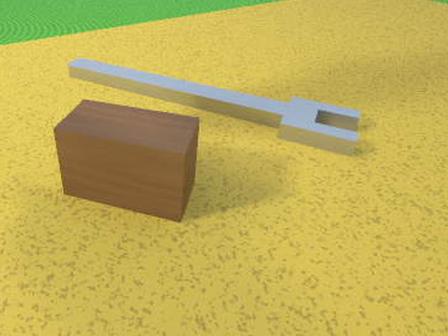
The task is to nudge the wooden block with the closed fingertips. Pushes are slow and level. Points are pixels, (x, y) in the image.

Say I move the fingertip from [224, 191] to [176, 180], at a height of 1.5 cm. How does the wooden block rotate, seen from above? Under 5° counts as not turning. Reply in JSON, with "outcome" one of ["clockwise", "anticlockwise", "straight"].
{"outcome": "straight"}

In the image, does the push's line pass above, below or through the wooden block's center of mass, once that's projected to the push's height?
Through it

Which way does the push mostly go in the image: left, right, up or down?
left
